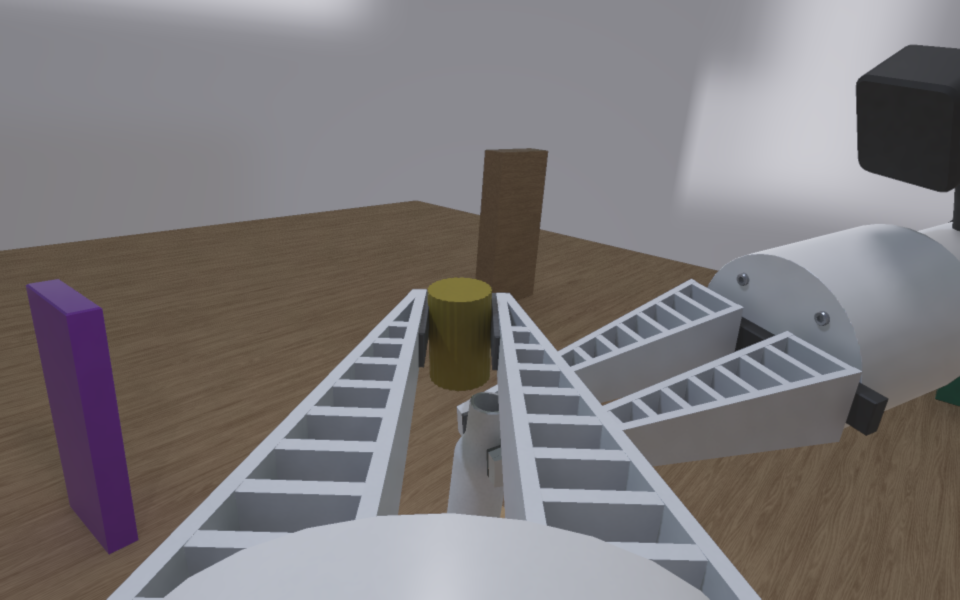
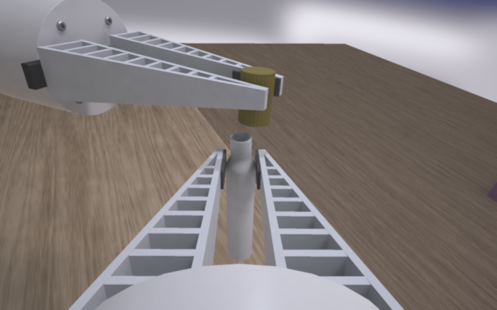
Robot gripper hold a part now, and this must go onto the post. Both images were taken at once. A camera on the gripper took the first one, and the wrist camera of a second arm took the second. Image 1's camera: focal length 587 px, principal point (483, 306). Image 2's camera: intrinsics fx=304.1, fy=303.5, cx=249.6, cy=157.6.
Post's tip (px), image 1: (489, 402)
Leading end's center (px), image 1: (459, 375)
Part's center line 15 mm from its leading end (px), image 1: (459, 329)
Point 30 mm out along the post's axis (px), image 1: (502, 309)
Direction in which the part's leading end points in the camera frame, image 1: [-0.01, 0.91, 0.41]
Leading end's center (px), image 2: (254, 120)
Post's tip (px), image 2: (241, 137)
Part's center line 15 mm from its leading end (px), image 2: (256, 93)
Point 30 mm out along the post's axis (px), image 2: (241, 82)
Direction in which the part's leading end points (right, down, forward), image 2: [-0.07, 0.88, 0.47]
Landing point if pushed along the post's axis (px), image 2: (253, 130)
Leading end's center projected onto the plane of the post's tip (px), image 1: (457, 392)
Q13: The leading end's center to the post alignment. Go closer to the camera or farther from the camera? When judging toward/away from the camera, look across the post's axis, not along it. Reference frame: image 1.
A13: Closer
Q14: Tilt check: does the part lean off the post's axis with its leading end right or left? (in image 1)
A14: Right
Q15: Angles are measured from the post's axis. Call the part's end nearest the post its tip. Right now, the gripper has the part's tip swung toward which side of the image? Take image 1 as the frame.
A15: Right
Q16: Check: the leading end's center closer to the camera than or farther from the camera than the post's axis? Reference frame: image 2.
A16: Farther
